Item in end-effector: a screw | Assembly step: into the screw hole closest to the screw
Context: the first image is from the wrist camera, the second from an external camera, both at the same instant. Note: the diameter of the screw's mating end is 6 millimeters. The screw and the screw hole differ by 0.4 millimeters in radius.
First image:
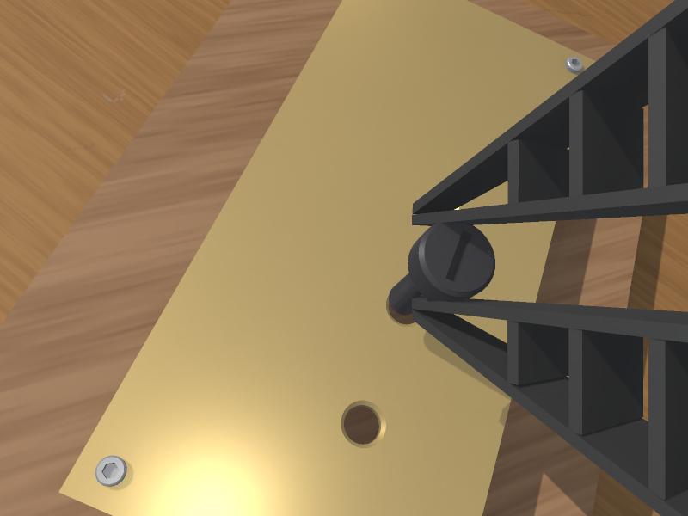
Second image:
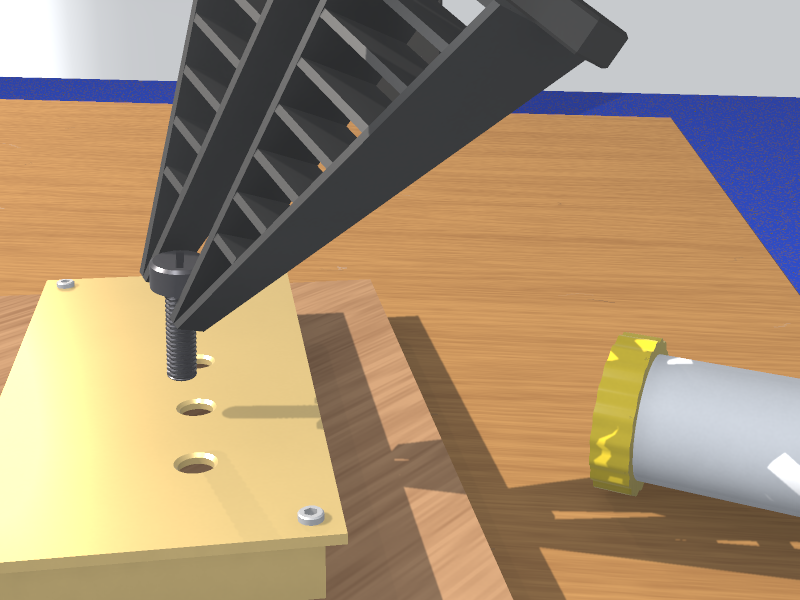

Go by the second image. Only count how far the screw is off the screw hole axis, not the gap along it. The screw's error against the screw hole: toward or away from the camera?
Toward
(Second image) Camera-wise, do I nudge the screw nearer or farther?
farther
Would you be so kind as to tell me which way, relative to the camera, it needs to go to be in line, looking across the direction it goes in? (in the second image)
Away from the camera
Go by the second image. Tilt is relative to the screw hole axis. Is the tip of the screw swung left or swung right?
It's swung left.
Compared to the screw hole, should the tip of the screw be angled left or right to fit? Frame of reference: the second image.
Right.
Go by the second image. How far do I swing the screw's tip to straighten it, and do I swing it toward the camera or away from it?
5°, toward the camera
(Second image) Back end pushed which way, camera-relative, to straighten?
Away from the camera.
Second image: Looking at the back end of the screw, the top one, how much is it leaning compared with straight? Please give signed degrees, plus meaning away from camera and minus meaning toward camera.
-5°
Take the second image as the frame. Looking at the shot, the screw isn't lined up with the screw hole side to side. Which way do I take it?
Right
